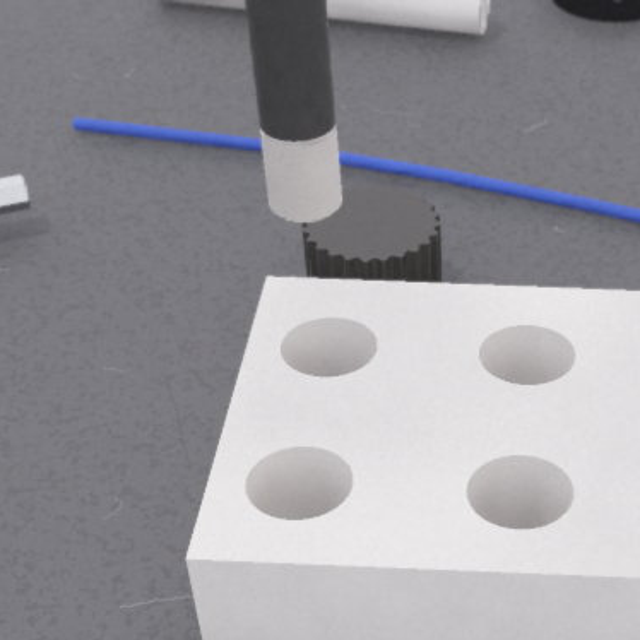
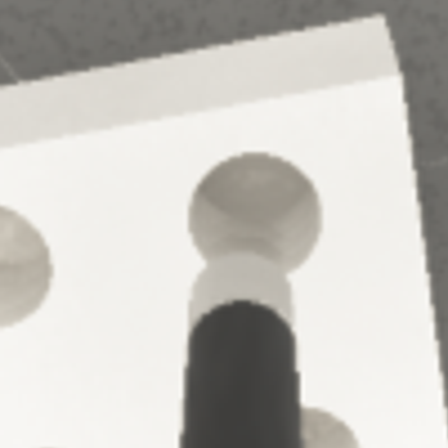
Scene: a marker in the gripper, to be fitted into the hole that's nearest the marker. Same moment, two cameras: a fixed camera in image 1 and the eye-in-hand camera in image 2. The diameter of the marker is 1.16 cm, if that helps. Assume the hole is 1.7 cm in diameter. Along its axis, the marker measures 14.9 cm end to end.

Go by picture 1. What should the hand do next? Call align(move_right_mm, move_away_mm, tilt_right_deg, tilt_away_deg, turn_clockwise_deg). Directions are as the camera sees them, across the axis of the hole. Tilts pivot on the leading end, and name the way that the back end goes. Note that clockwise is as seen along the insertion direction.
align(1.7, 1.2, 0, 0, 0)
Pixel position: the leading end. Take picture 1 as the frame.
(306, 206)
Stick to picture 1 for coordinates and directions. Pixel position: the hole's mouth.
(329, 346)
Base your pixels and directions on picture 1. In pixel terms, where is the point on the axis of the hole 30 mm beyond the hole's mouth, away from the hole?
(315, 197)
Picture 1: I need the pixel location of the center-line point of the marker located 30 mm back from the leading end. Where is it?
(288, 28)
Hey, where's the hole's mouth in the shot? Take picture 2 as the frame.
(255, 219)
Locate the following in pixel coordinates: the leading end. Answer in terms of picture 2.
(241, 299)
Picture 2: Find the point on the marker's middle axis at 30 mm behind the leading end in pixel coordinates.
(241, 417)
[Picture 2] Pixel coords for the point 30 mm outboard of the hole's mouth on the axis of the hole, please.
(257, 311)
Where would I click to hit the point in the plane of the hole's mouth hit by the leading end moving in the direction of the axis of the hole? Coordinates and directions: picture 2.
(241, 210)
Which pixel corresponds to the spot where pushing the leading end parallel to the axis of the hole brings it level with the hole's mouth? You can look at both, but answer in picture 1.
(320, 351)
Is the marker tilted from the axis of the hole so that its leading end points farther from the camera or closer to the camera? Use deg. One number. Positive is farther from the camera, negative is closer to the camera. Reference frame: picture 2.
0.2
